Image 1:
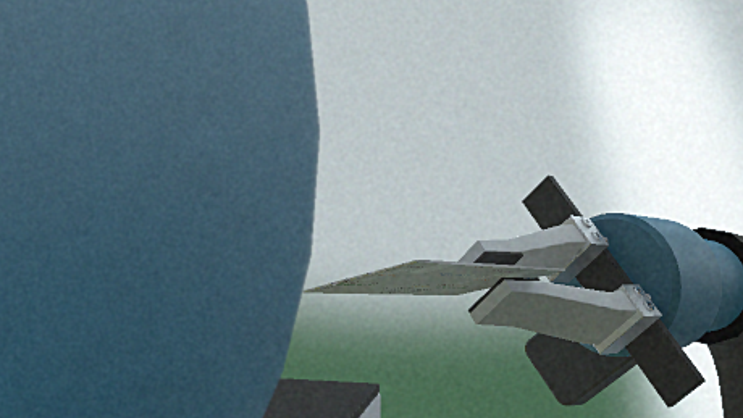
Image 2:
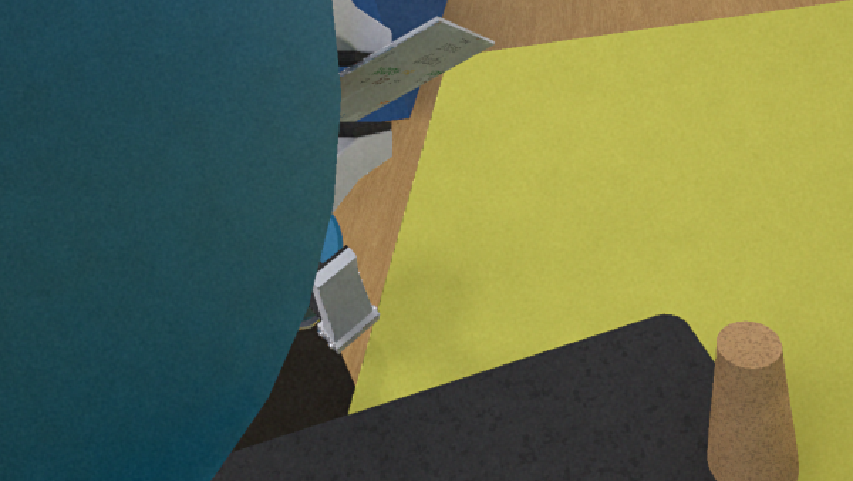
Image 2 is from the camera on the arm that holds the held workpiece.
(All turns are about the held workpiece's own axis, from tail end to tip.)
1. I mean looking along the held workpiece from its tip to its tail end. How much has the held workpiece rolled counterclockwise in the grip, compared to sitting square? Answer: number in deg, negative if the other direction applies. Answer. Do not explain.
-28
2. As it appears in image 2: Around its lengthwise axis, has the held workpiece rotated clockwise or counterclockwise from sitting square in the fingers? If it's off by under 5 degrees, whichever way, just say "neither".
counterclockwise
